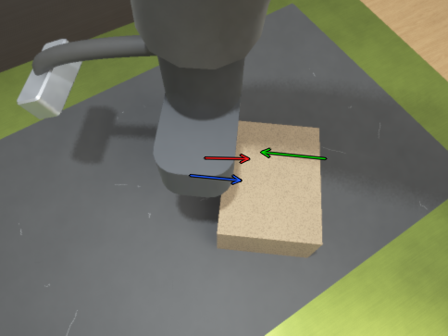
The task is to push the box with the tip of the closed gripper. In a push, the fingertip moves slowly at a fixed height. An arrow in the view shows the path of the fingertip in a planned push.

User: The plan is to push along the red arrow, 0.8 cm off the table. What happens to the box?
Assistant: It slides, and turns clockwise by about 15° (seen from above).
